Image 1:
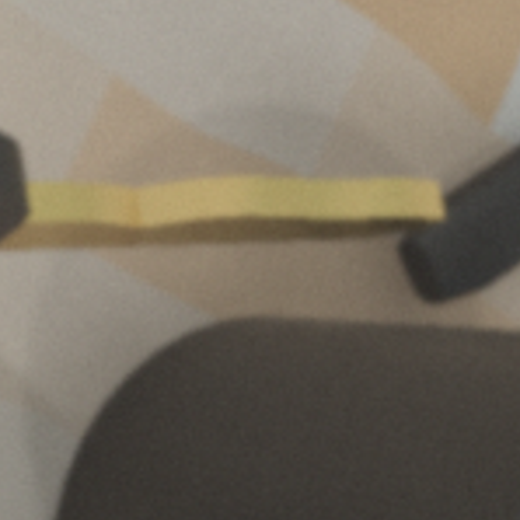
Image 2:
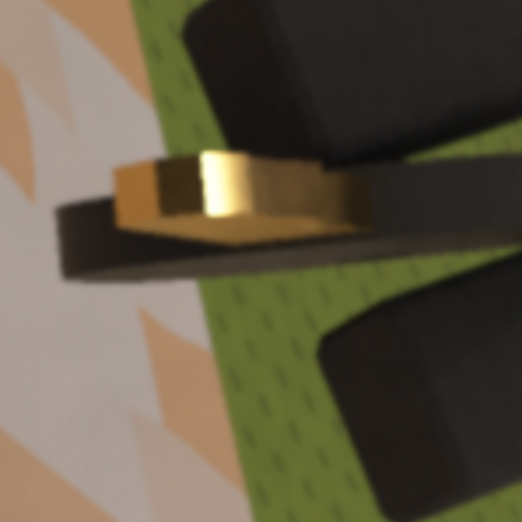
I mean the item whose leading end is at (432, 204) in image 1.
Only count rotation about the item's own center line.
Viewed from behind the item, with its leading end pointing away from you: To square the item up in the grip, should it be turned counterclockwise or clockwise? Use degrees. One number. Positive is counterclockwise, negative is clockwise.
-18
